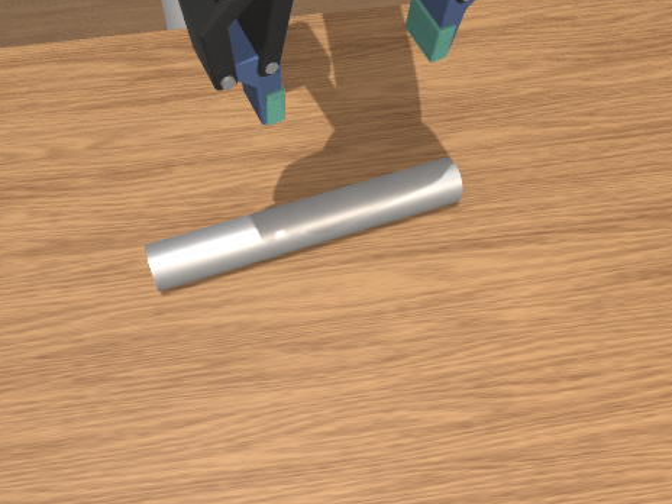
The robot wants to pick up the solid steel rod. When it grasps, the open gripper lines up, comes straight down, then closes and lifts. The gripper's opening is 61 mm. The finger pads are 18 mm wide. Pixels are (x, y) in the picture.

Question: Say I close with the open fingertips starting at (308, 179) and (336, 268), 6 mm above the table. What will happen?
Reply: It's held firmly, and lifts cleanly.
